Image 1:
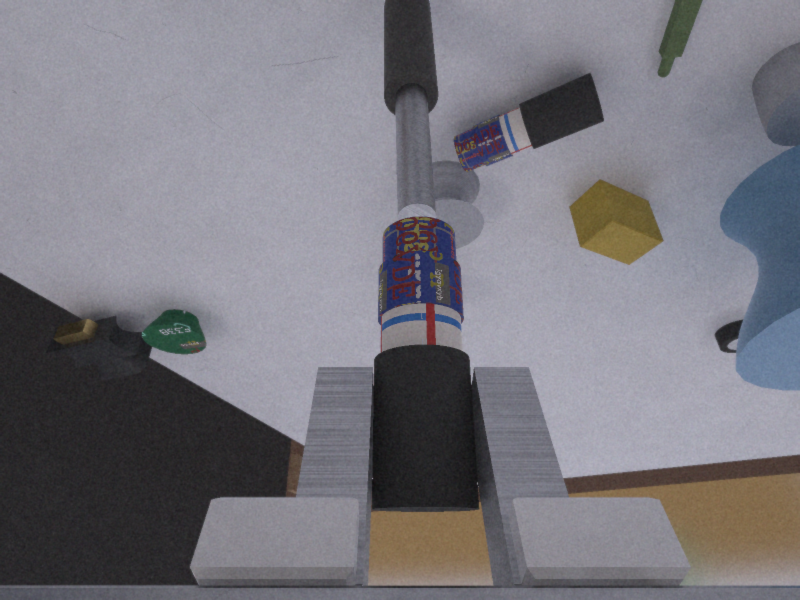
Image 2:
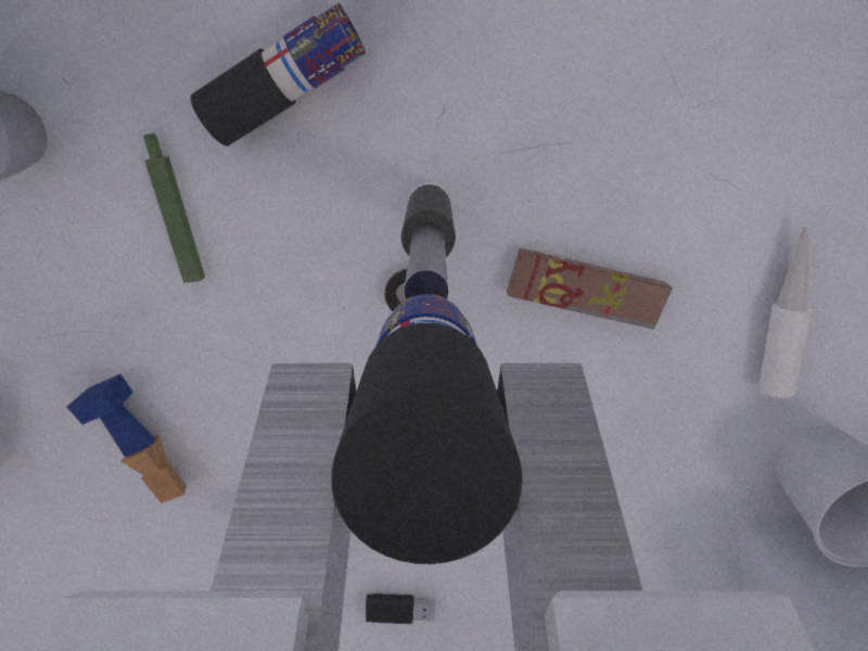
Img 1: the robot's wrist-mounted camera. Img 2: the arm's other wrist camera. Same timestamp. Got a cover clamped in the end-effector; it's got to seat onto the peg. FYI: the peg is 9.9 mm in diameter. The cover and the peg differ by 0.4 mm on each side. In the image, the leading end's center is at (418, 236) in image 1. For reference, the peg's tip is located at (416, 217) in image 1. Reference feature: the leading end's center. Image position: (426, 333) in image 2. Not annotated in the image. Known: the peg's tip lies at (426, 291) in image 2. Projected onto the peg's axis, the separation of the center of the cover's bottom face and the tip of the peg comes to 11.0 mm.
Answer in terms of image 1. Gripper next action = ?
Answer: Swing the cover's rear end 8 degrees nearer to the camera, pivoting on its leading end. Shift the cover 5.5 mm further from the camera. Then push it straight on.
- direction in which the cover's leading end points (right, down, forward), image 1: [0.00, -0.91, 0.40]
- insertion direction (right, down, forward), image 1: [-0.01, -0.85, 0.53]
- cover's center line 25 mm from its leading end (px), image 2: (426, 372)
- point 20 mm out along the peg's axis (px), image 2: (425, 326)
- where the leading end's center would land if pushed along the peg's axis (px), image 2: (427, 314)
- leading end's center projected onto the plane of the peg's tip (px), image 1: (417, 202)
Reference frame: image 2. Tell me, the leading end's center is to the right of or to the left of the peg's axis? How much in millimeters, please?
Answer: 0.3 mm right
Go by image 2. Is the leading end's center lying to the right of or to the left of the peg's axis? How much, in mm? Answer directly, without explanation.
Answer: 0.3 mm right
